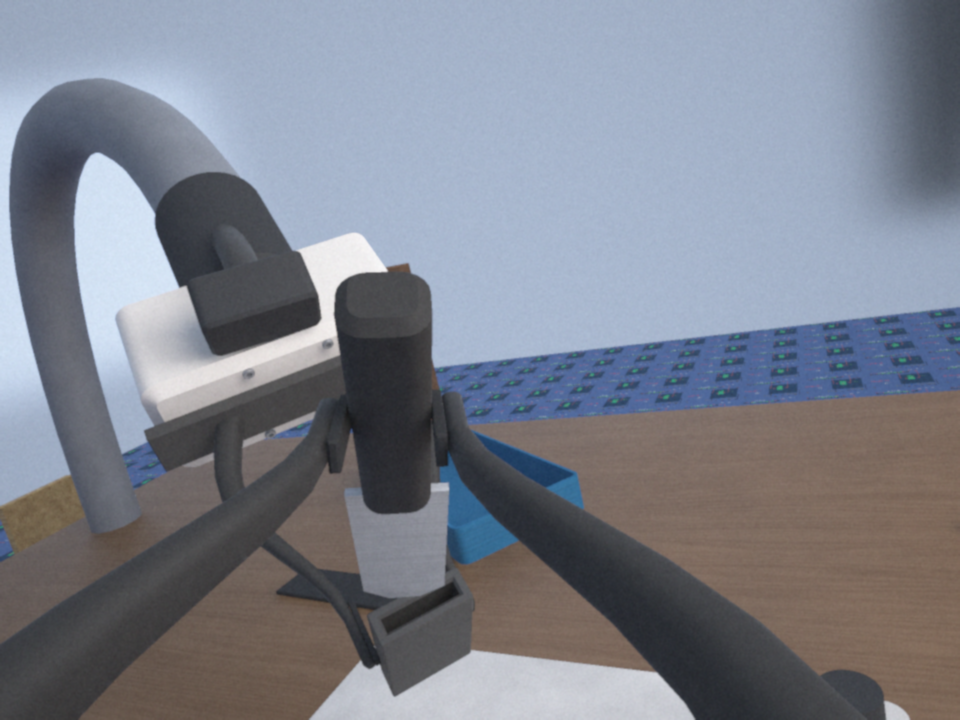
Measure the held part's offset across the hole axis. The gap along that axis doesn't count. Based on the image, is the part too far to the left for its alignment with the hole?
Yes
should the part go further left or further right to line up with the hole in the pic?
further right
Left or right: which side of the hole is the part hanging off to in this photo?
left
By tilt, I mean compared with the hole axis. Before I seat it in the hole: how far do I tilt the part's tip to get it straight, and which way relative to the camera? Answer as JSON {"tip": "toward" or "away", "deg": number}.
{"tip": "toward", "deg": 2}
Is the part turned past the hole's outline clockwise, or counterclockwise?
clockwise
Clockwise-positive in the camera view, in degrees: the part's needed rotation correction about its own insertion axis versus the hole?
-24°
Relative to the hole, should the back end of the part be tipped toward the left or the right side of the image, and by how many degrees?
Toward the left side, 2 degrees
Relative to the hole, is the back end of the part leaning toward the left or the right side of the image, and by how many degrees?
Toward the right side, 2 degrees
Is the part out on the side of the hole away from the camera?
No
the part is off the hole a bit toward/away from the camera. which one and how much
toward, 3.0 mm
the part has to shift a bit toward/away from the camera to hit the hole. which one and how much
away, 3.0 mm
